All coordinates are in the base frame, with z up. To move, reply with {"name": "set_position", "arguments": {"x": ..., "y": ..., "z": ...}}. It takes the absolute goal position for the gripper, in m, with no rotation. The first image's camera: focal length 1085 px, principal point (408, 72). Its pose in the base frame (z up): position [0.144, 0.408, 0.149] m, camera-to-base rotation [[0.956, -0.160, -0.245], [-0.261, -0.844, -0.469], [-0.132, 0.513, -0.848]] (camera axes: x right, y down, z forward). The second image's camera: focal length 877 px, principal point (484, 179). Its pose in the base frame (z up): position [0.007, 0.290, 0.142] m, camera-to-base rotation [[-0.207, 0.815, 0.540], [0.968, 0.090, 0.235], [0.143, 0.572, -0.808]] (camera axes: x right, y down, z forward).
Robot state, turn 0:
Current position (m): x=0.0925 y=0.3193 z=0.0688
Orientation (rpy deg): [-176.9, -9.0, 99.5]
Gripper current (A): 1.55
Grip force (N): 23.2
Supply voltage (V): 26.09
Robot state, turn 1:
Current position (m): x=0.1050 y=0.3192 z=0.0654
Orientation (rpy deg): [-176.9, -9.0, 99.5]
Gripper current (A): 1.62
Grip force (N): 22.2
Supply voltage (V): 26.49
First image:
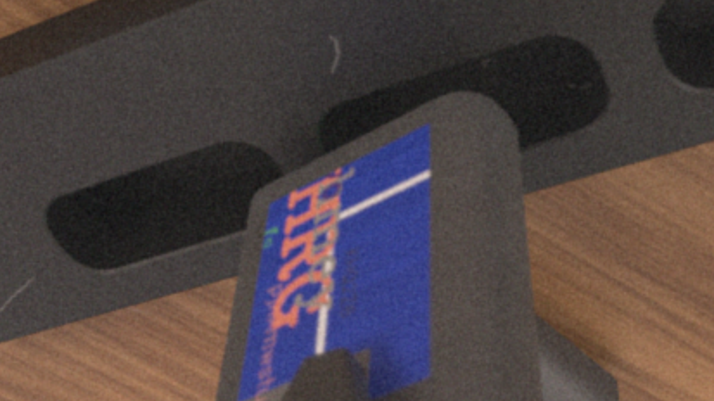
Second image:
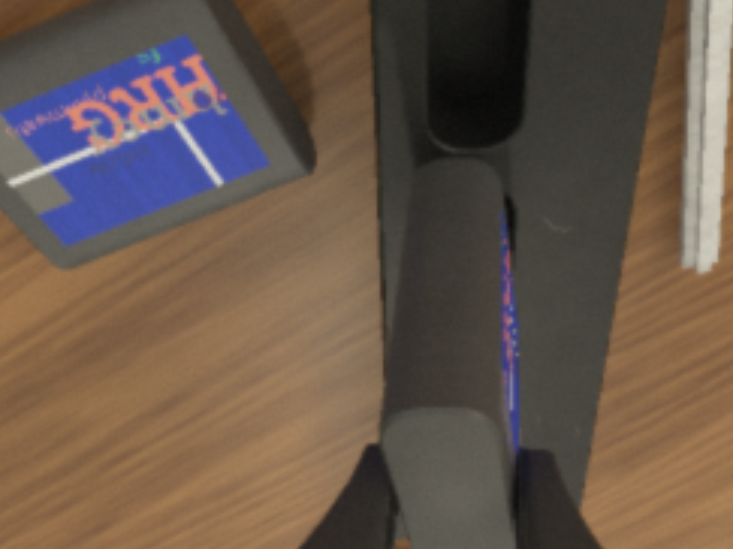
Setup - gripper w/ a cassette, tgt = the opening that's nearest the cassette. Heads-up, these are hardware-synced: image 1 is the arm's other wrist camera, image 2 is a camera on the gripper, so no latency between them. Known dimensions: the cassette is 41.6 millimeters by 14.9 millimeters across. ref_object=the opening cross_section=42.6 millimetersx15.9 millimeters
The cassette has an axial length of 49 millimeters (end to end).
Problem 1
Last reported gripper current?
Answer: 1.62 A
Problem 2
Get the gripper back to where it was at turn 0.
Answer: {"name": "set_position", "arguments": {"x": 0.0925, "y": 0.3193, "z": 0.0688}}
